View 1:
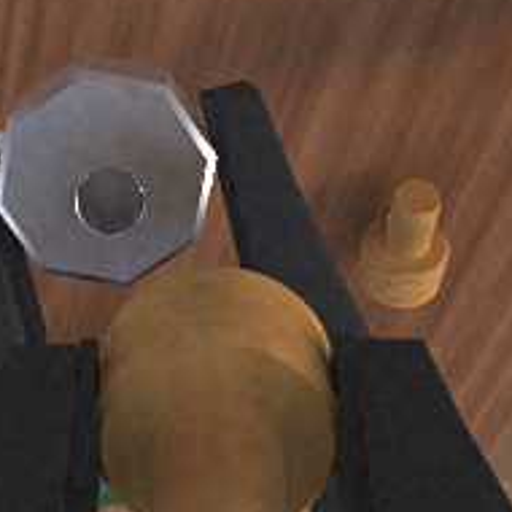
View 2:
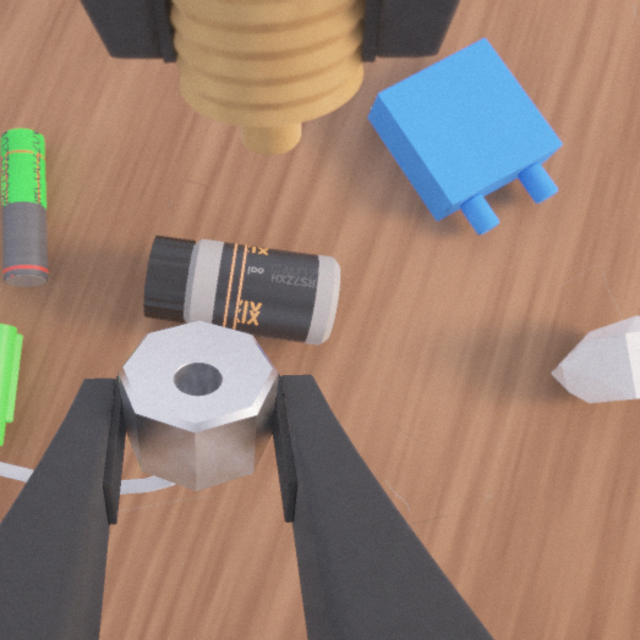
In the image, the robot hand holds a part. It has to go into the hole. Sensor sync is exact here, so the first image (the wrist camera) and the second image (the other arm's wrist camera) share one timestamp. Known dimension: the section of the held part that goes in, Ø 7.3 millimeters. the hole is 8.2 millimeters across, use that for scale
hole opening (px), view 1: (110, 201)
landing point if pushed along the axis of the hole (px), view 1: (195, 216)
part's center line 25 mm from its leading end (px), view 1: (217, 474)
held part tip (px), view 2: (270, 138)
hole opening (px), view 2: (198, 378)

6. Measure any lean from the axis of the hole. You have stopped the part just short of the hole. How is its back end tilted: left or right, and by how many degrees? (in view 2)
Left, 4°

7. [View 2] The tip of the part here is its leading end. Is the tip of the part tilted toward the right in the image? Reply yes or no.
yes
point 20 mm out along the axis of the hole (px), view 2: (195, 282)
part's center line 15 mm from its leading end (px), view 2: (268, 18)
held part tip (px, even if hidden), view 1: (214, 326)

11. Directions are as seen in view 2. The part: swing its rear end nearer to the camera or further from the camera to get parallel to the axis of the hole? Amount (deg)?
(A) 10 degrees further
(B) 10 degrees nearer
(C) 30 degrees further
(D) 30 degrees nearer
A

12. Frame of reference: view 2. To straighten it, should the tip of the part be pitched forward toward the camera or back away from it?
The tip should be pitched forward toward the camera.

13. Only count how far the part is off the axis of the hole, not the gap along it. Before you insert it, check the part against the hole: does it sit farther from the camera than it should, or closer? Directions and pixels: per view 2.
Closer

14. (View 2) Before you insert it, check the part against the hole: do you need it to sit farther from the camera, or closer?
Farther
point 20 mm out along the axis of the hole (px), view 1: (107, 242)
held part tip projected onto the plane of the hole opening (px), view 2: (257, 395)
